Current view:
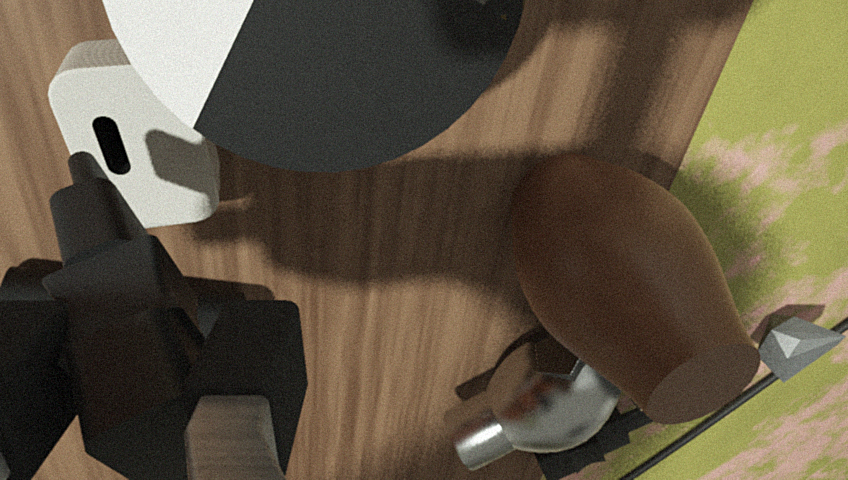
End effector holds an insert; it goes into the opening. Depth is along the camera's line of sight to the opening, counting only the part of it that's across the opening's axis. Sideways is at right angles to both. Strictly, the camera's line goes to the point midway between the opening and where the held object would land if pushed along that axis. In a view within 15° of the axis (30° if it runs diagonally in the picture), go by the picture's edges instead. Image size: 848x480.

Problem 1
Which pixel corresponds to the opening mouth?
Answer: (112,146)
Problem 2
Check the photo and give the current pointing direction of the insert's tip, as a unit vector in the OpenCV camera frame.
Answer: [-0.49, -0.69, 0.53]
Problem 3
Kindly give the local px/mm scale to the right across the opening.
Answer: 5.9
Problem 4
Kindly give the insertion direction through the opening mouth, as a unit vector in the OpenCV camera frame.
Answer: [-0.25, -0.61, 0.75]
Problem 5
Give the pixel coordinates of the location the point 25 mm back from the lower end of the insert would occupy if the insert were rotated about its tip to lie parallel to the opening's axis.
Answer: (63,270)
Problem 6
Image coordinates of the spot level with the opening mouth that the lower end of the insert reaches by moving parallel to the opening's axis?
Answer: (106,137)
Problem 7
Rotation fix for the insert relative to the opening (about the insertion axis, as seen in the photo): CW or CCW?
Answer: CW
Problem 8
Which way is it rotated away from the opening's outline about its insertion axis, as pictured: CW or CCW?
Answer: CCW
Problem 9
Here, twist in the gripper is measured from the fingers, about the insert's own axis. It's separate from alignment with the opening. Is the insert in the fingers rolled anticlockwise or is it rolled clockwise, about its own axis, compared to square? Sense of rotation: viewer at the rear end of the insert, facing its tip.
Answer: anticlockwise
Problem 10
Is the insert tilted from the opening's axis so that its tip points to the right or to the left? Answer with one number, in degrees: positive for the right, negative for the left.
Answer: -19
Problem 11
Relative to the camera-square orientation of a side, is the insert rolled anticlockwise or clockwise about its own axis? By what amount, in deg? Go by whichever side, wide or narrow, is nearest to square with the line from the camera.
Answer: anticlockwise, 14°
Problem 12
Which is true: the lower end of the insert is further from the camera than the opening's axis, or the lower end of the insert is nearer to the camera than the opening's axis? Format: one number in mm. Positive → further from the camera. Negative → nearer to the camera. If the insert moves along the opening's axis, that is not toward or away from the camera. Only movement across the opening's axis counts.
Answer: -1.6
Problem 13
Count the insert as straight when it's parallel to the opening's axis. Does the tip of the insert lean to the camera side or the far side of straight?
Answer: It leans to the camera side, by 2°.
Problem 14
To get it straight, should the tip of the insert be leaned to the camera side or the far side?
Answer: Lean it 2° to the far side.
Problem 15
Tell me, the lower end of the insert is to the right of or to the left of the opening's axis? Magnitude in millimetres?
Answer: left, 1.3 mm
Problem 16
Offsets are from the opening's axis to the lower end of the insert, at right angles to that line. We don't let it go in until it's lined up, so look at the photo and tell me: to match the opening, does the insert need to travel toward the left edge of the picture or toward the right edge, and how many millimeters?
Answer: Toward the right edge, 1.3 mm
